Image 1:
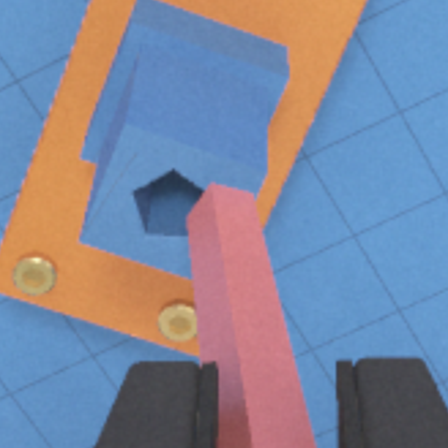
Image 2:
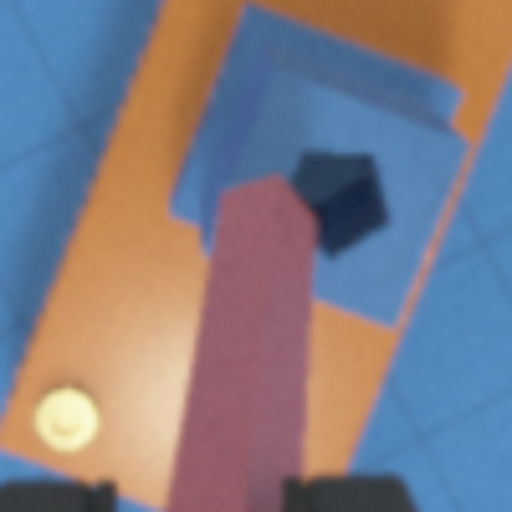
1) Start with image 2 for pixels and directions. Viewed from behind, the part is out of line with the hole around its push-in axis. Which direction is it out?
Counterclockwise

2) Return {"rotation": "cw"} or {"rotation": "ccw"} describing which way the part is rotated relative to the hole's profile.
{"rotation": "ccw"}

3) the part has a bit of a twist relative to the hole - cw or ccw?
ccw

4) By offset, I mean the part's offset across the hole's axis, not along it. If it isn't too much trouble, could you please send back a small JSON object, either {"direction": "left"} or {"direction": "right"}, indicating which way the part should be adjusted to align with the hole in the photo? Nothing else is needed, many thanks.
{"direction": "right"}

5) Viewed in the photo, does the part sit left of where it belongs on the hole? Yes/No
Yes

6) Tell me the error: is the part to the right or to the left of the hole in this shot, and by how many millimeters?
To the left, 5.5 millimeters

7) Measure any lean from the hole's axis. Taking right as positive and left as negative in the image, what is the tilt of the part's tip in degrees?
5°

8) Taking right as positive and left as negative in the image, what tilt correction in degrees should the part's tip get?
-5°

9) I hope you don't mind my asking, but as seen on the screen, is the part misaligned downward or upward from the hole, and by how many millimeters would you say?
Downward, 0.9 mm

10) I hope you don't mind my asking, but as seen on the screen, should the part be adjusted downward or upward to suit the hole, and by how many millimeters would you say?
Upward, 0.9 mm

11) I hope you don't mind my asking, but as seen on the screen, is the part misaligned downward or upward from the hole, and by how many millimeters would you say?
Downward, 0.9 mm

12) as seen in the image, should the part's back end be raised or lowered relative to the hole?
it should be raised.

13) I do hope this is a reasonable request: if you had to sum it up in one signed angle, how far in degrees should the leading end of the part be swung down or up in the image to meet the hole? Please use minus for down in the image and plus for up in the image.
-11°

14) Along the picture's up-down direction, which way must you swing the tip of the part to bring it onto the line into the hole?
Downward
